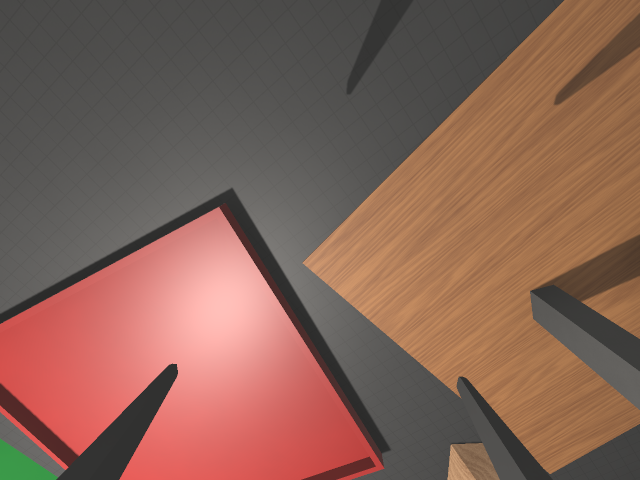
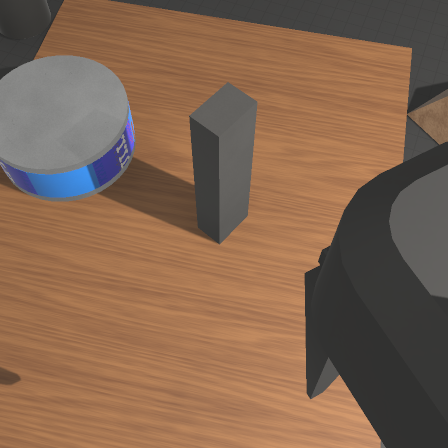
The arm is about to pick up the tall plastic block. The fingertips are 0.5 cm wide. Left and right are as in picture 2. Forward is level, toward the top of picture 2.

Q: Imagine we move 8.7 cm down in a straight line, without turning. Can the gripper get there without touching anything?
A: Yes.
